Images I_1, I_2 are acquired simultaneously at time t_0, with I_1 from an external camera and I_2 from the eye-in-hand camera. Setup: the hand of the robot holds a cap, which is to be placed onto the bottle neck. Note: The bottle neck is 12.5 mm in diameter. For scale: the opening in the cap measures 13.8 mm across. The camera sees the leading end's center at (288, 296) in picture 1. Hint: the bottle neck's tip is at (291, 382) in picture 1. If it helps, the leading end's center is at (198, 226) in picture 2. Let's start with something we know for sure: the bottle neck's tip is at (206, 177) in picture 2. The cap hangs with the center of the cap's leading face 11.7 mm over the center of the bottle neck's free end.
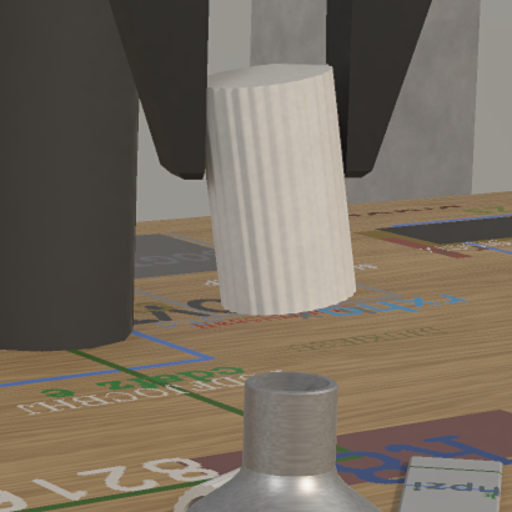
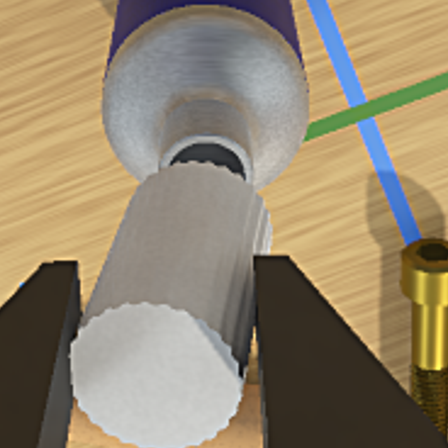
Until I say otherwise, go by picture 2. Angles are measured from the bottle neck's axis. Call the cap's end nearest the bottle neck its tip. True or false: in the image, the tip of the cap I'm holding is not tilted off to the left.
True
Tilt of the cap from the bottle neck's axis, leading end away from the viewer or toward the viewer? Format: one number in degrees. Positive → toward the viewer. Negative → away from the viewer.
+1
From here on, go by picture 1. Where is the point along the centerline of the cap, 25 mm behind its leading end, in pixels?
(267, 110)
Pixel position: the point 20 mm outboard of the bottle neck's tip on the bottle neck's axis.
(296, 233)
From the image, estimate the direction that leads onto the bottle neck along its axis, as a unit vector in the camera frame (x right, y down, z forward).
[-0.03, 0.99, 0.17]
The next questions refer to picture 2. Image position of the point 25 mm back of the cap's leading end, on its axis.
(161, 350)
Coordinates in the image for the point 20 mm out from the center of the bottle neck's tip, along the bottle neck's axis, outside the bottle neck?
(206, 258)
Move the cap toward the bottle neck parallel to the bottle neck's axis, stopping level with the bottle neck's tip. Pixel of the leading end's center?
(199, 181)
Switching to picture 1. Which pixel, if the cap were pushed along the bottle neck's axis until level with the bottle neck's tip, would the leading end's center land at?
(286, 383)
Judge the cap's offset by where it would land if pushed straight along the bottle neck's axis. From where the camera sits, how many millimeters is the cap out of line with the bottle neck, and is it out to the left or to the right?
0.7 mm, to the left
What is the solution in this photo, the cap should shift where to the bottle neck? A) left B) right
B
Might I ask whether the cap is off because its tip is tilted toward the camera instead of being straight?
No
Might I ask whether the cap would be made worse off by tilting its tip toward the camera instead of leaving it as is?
No
